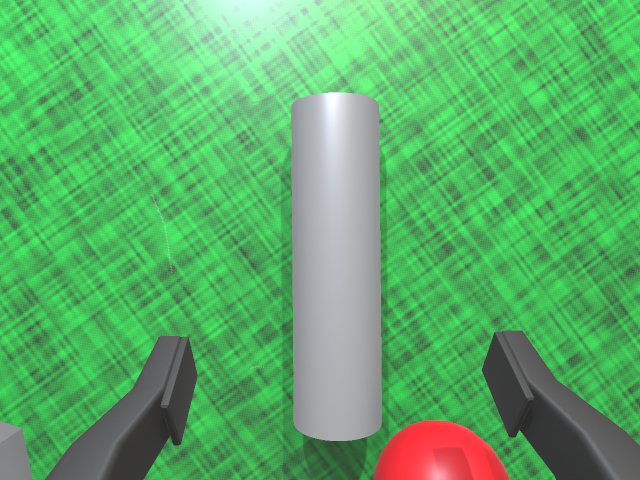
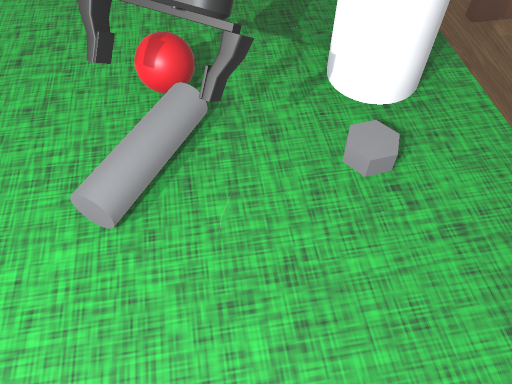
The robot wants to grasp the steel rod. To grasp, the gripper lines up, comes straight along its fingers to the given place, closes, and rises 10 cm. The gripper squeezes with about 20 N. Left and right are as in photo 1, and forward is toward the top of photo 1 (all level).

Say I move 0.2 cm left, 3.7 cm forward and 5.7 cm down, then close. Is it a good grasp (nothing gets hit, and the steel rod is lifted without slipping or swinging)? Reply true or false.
true

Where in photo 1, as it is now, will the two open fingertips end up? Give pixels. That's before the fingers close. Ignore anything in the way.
(224, 234) and (429, 232)

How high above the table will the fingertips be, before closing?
1.6 cm
